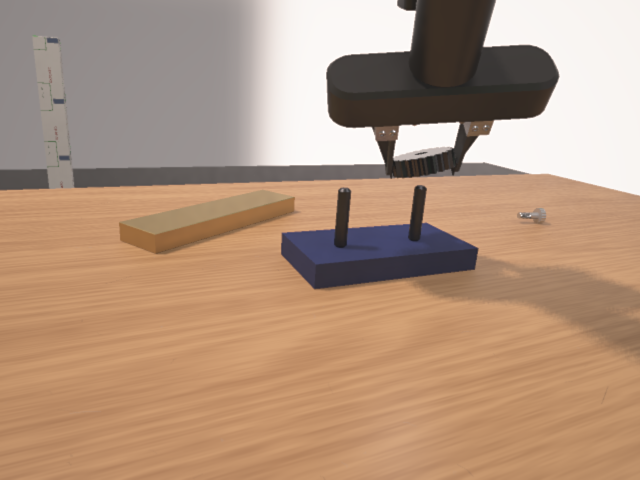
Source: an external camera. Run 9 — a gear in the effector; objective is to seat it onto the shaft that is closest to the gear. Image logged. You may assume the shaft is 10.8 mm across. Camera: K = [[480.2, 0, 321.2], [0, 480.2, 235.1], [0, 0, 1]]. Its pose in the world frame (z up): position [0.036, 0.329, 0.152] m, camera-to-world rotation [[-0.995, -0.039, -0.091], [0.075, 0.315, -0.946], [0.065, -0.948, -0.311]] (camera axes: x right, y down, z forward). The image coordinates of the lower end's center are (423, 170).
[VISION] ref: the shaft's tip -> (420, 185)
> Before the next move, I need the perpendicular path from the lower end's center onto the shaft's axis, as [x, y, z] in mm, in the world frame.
[1.4, 1.7, 0.0]
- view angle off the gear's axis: 80.4°
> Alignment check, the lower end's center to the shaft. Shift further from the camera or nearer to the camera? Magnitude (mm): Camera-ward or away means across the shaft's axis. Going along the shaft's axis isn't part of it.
Can't tell exactly from this view: probably between 10.0 mm nearer and 8.0 mm further. I'd look again from closer, or from another side.
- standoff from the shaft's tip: 12.9 mm
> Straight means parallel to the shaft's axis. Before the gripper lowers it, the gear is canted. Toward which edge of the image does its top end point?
Left
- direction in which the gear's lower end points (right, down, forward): [0.21, 0.94, 0.26]
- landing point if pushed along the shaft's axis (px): (421, 185)
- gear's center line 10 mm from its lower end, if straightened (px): (425, 158)
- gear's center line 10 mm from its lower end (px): (422, 159)
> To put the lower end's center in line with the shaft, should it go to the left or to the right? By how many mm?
0.8 mm left
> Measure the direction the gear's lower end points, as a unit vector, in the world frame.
[-0.27, 0.07, -0.96]
